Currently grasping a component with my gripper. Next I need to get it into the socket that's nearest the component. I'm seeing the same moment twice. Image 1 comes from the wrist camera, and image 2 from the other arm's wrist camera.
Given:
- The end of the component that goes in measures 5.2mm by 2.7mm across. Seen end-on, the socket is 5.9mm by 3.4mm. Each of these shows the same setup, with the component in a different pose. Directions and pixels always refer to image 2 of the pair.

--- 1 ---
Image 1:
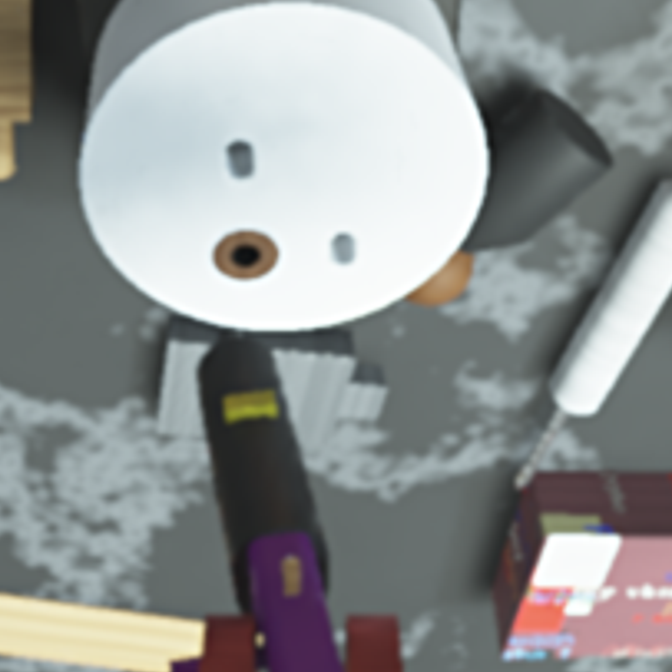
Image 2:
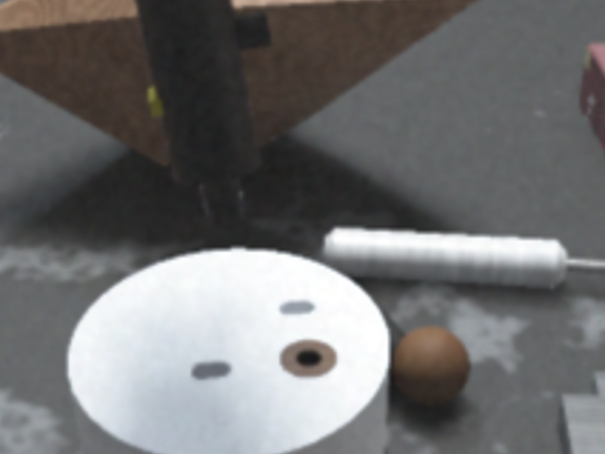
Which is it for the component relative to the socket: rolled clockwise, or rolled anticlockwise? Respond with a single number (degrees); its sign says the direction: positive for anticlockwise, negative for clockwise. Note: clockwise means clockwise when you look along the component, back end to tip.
0
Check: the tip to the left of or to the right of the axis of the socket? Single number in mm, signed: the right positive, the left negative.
3
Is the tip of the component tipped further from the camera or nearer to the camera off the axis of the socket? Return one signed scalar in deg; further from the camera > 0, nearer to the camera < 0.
-6
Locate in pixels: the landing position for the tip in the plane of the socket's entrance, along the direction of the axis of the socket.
(234,376)
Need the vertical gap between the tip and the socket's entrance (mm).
29 mm

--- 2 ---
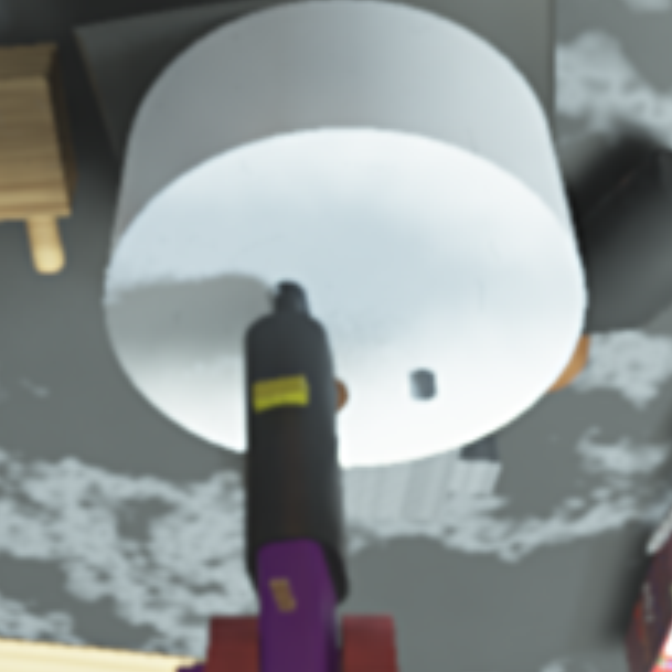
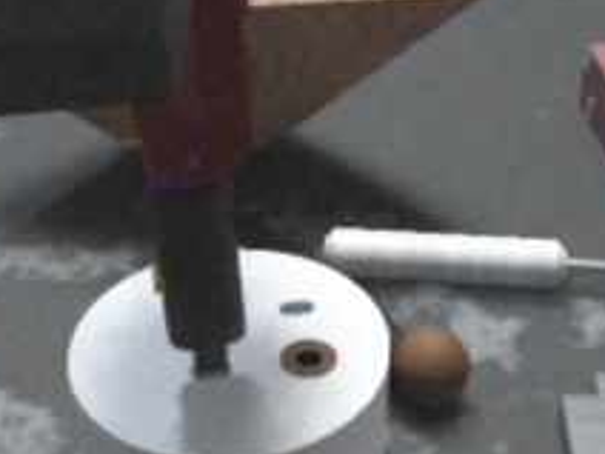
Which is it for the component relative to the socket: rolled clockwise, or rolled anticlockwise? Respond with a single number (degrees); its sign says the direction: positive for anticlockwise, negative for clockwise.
2
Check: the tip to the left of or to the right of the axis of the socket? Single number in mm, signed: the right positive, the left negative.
0
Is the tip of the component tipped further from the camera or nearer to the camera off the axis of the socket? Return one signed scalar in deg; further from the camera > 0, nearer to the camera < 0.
-2
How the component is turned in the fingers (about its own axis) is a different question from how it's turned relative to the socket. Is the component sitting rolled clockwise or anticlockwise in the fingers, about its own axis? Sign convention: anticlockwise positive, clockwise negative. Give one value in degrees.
11
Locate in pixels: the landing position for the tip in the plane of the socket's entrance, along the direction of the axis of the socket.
(212,369)
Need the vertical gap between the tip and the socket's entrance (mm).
1 mm

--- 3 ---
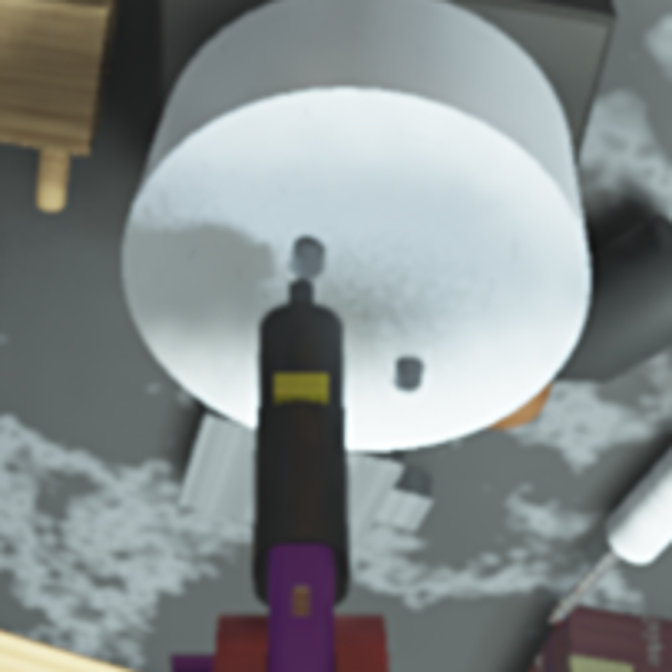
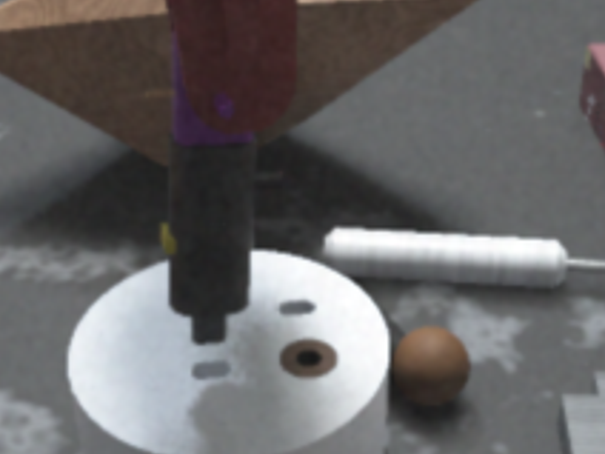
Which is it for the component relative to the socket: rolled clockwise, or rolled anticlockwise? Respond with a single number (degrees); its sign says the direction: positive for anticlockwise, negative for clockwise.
4
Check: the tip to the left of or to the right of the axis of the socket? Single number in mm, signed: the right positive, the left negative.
0
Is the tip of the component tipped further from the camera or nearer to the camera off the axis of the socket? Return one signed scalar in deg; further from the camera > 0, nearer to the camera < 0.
-5
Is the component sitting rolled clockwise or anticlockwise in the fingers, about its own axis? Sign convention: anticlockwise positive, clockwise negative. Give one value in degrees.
0
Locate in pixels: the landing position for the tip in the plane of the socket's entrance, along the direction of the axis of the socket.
(210,369)
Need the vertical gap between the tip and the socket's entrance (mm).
6 mm
